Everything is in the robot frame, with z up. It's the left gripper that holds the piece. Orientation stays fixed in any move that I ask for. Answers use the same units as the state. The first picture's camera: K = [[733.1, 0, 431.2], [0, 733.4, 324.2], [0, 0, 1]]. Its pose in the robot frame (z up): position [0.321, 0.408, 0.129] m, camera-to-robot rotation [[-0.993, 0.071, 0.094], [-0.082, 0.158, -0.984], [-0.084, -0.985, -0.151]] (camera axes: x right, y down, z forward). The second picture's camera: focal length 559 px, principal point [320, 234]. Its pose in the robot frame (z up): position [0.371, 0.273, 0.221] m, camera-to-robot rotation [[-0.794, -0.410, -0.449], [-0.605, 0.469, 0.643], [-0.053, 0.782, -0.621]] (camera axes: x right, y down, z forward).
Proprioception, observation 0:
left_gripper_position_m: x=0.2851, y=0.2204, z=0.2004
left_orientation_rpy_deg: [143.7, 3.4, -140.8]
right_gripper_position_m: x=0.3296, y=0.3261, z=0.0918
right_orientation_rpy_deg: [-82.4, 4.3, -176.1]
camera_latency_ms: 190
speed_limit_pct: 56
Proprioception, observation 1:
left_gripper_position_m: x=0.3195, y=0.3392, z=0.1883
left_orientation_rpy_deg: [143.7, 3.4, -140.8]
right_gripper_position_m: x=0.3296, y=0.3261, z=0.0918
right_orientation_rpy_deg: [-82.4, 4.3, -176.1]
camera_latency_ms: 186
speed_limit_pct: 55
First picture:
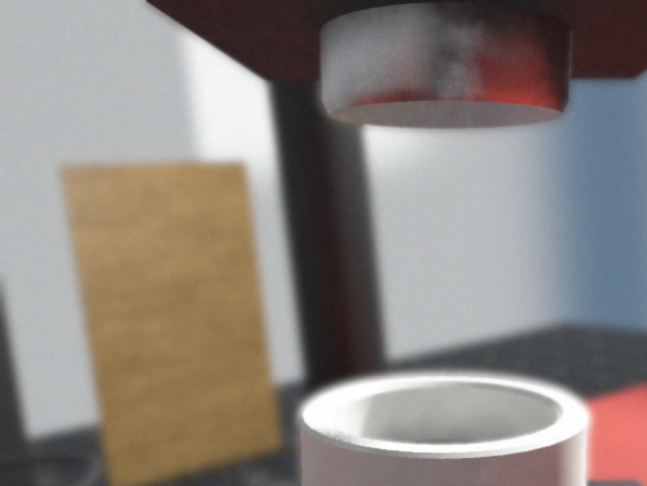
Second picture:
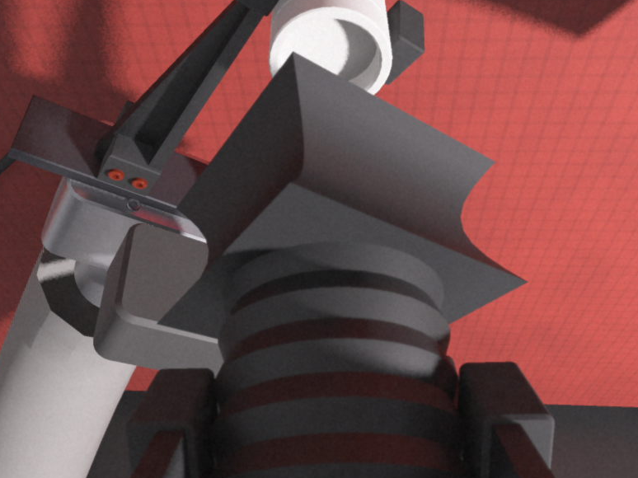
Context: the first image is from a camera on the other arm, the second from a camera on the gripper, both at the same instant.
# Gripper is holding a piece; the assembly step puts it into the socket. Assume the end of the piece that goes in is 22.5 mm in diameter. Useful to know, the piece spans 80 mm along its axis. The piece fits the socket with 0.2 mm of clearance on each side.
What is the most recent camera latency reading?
186 ms
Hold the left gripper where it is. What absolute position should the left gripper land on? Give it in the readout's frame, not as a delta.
x=0.3195, y=0.3392, z=0.1883
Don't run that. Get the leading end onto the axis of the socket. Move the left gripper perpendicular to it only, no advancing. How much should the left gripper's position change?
x=0.0006, y=-0.0023, z=0.0000
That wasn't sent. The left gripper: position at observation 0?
x=0.2851, y=0.2204, z=0.2004
